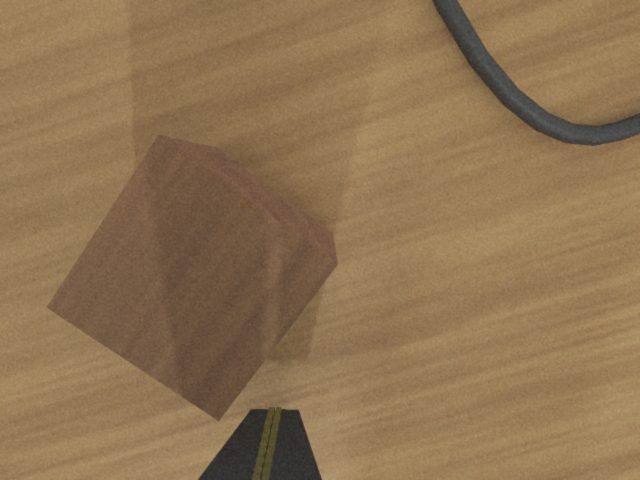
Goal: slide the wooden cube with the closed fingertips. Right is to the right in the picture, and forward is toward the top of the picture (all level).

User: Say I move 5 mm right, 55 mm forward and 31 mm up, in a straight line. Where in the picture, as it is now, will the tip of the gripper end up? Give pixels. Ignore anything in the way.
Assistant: (280, 251)

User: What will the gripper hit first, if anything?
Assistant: The wooden cube
